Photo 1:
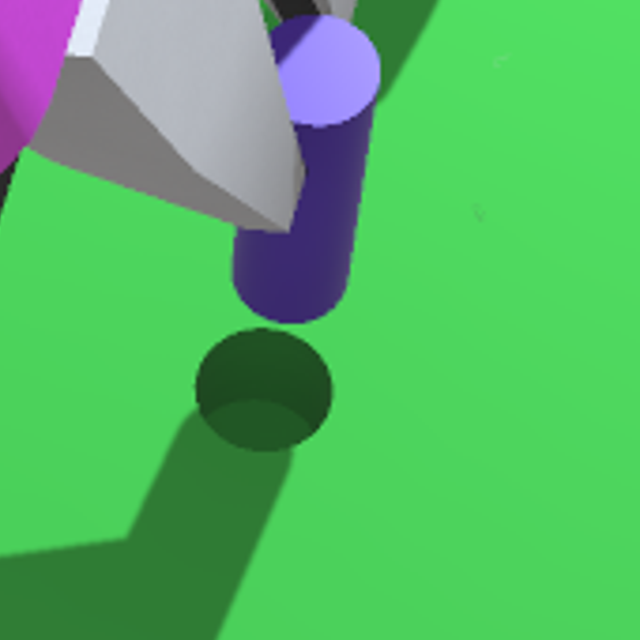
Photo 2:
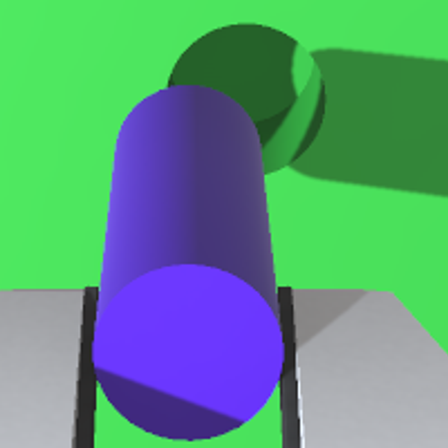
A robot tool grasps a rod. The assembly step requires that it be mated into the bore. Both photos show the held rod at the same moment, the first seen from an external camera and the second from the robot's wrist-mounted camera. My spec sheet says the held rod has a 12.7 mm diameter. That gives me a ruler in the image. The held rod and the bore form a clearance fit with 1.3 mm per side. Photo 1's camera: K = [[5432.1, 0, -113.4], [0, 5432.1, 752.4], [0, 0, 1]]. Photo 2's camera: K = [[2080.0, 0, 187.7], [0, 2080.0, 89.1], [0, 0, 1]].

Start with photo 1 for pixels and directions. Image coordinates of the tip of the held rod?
[289, 271]

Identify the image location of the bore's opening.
[263, 389]

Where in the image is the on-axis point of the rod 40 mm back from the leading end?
[314, 86]

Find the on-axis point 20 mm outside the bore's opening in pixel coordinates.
[274, 305]

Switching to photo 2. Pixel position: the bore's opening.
[245, 101]

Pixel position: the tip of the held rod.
[188, 155]

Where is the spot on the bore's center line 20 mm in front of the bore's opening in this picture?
[251, 166]

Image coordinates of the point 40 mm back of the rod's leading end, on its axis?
[188, 334]

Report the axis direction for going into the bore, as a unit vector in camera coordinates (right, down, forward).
[0.00, -0.28, 0.96]

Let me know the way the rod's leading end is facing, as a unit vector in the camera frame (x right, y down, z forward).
[0.00, -0.28, 0.96]

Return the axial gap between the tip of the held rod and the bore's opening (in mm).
18.0 mm

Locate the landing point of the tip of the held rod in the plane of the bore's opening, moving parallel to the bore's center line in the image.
[188, 97]

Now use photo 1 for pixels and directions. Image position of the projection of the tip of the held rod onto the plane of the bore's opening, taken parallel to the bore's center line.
[279, 348]

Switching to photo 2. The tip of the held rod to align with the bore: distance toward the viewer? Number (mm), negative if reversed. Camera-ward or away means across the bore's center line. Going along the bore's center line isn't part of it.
-0.7
